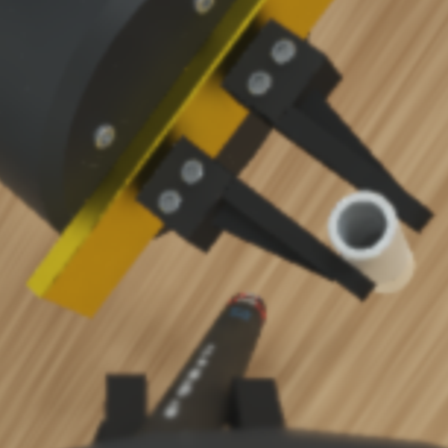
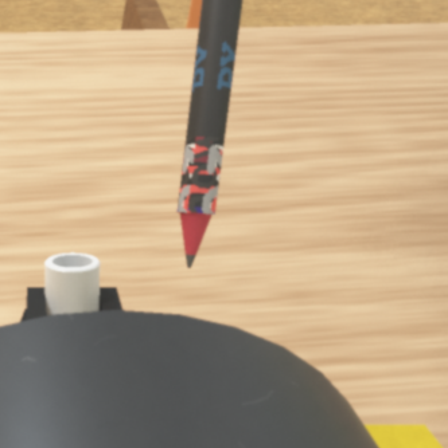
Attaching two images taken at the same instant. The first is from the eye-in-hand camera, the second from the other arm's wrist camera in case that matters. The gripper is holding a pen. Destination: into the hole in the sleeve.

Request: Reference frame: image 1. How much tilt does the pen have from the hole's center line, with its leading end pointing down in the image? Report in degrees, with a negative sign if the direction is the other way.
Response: -13
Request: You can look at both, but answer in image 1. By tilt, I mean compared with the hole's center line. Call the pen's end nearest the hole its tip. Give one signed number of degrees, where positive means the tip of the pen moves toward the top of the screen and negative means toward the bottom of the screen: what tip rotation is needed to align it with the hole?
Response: -13
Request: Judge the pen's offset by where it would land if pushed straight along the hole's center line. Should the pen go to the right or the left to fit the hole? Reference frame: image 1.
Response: It should go to the right.
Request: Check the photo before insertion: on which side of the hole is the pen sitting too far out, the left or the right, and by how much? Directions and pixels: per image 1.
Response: The left, 22.0 mm
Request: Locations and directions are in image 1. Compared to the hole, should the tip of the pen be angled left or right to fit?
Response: Right.
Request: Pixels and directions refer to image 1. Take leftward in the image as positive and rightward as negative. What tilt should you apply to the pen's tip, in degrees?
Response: -7°
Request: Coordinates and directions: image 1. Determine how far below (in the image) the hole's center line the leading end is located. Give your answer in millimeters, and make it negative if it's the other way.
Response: +14.9
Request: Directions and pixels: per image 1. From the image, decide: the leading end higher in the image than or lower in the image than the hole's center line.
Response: lower
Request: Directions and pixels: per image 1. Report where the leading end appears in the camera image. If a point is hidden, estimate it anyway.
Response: (249, 305)
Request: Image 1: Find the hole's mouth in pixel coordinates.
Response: (361, 225)
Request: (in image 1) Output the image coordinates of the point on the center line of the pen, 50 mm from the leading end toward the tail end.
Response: (229, 343)
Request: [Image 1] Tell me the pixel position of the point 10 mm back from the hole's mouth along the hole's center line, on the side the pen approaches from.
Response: (356, 215)
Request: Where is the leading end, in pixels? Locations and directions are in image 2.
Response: (189, 267)
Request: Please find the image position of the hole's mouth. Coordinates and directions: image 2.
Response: (72, 261)
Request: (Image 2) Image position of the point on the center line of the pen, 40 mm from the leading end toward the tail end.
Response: (212, 79)
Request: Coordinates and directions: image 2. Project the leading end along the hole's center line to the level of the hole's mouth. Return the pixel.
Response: (189, 268)
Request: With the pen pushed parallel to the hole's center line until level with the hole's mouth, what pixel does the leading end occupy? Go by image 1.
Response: (249, 305)
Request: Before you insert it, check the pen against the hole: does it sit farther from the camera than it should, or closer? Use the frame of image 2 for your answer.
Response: Closer
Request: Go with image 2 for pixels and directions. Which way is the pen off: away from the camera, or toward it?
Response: toward
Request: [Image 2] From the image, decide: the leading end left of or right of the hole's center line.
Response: right
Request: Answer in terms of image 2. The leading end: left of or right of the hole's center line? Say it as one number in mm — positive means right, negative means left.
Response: +26.4
